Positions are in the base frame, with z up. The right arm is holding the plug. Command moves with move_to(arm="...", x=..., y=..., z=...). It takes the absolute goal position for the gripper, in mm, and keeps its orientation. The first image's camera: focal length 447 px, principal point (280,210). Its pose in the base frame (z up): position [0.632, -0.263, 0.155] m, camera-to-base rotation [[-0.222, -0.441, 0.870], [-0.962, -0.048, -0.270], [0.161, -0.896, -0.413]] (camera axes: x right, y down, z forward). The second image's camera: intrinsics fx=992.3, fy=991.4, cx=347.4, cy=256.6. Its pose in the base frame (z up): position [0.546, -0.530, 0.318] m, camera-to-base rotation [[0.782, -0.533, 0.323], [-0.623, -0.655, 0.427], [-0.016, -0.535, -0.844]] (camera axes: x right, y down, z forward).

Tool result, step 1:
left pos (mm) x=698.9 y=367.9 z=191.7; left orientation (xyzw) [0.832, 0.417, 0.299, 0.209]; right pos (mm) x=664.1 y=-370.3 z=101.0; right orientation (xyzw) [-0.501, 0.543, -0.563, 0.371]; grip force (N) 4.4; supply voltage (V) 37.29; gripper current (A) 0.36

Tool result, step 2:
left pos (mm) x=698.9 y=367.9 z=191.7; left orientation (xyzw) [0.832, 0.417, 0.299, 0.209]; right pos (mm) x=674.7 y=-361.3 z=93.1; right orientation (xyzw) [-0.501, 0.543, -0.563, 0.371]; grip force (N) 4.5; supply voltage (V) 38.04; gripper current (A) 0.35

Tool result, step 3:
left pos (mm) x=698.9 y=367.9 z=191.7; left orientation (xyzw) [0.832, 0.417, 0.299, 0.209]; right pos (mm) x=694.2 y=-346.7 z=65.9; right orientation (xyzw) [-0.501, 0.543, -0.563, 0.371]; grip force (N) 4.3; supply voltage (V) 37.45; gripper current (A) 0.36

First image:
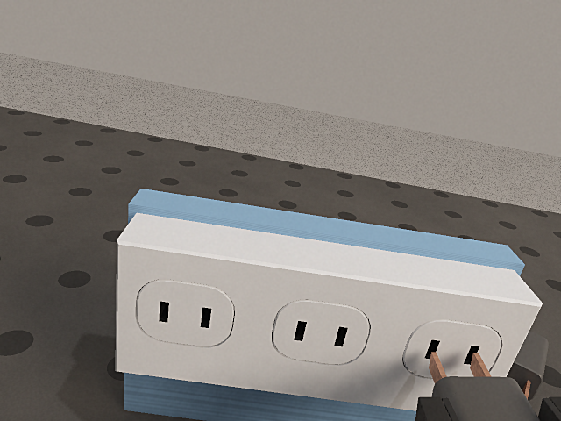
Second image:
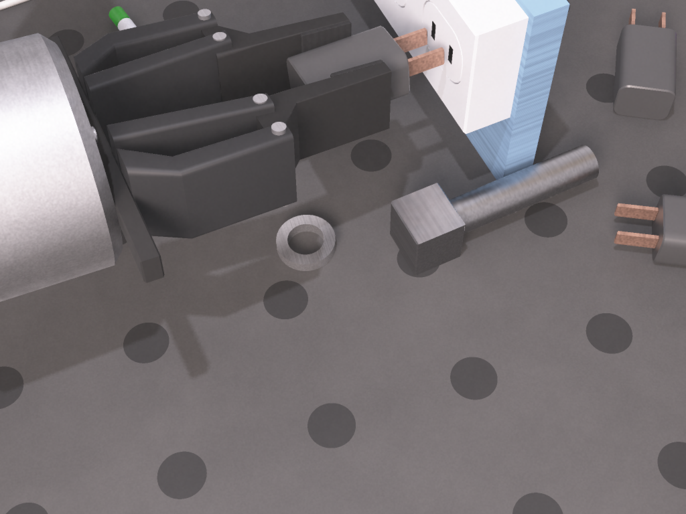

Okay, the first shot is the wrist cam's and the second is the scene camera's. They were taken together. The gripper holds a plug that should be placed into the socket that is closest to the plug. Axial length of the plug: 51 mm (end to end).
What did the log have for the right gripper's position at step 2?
x=674.7 y=-361.3 z=93.1
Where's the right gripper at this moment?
x=694.2 y=-346.7 z=65.9
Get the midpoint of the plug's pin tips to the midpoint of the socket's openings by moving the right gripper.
move_to(arm="right", x=696.4, y=-347.6, z=66.6)
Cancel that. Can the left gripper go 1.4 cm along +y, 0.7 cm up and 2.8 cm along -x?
move_to(arm="left", x=670.9, y=381.9, z=198.7)
